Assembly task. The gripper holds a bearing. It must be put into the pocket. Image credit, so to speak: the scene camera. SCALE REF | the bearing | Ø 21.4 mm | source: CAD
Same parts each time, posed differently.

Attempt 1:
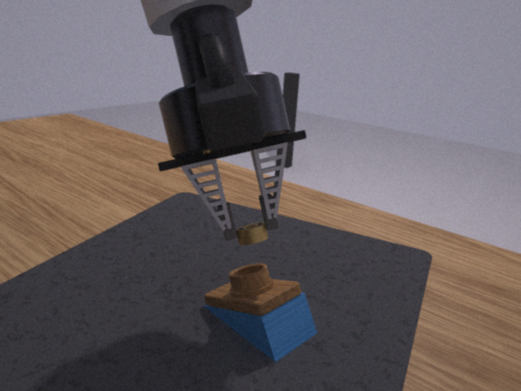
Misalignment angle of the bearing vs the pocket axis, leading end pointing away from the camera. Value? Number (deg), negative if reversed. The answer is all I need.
0

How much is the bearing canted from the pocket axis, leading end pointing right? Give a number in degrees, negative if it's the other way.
0
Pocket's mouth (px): (247, 269)
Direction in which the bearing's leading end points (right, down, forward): [0.22, 0.97, 0.09]
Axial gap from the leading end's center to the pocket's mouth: 19.5 mm

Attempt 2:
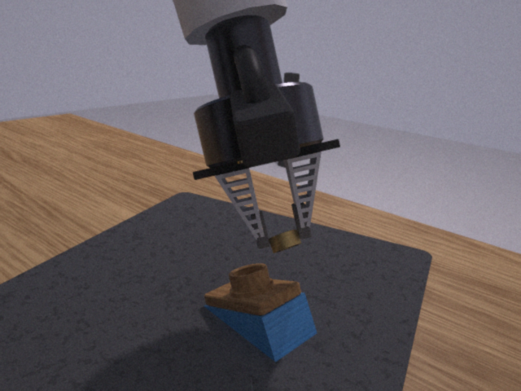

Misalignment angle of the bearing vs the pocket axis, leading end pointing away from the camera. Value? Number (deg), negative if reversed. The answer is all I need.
-16

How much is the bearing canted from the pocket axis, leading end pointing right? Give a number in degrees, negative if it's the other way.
6
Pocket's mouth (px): (247, 269)
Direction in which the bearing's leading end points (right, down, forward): [0.33, 0.92, -0.19]
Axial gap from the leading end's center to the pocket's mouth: 9.0 mm

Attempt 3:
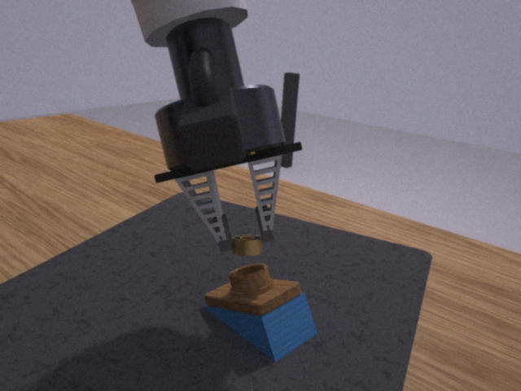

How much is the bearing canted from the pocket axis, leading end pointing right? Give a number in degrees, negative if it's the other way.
-13
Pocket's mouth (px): (247, 269)
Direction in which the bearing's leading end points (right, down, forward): [0.00, 1.00, 0.09]
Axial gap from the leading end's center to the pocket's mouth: 12.4 mm

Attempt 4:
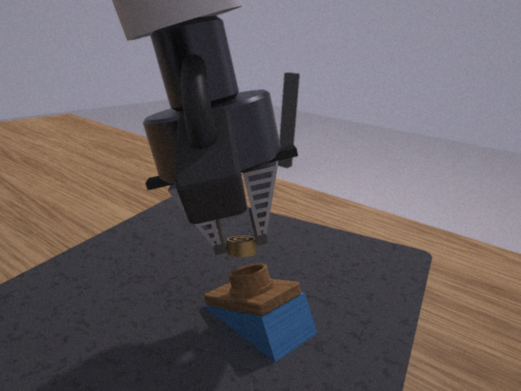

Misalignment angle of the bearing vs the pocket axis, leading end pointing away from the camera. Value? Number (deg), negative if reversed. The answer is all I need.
3

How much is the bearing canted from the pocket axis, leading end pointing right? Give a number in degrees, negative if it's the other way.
-12
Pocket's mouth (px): (247, 269)
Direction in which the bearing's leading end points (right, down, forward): [0.00, 0.99, 0.11]
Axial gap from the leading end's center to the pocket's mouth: 11.7 mm

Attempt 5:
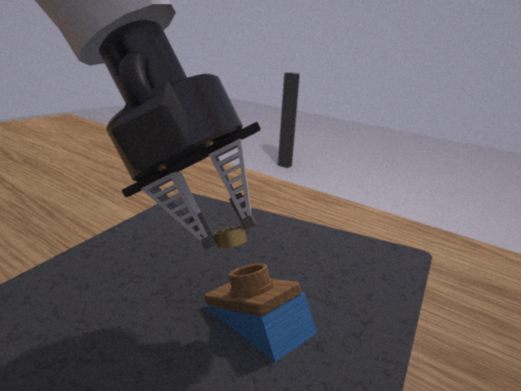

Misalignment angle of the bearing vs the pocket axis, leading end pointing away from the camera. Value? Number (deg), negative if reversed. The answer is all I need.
0

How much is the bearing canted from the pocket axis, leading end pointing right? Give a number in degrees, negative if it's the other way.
0
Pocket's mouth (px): (247, 269)
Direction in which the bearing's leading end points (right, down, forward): [0.22, 0.97, 0.08]
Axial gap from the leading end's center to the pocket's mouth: 21.3 mm

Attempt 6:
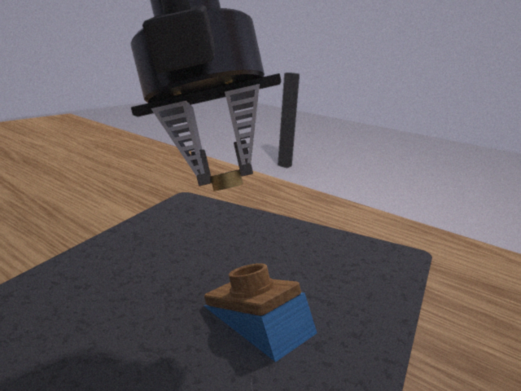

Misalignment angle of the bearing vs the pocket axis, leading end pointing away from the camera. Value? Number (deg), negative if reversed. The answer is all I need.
0

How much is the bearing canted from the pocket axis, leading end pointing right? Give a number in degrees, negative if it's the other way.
0
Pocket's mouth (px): (247, 269)
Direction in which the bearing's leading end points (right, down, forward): [0.22, 0.97, 0.09]
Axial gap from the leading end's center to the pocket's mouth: 60.3 mm

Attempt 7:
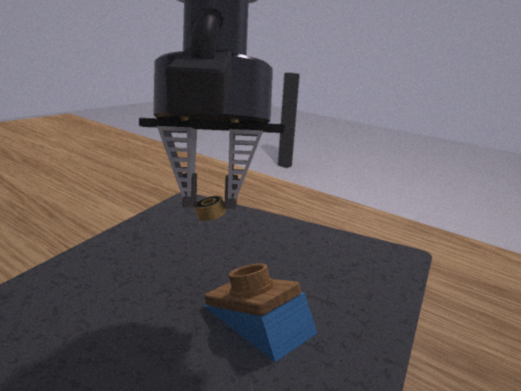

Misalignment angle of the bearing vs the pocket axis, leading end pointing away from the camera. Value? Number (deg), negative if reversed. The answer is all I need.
16

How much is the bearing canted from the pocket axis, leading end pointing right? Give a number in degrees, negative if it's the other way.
3
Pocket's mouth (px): (247, 269)
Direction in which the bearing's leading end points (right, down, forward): [0.22, 0.91, 0.36]
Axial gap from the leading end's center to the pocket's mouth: 42.8 mm
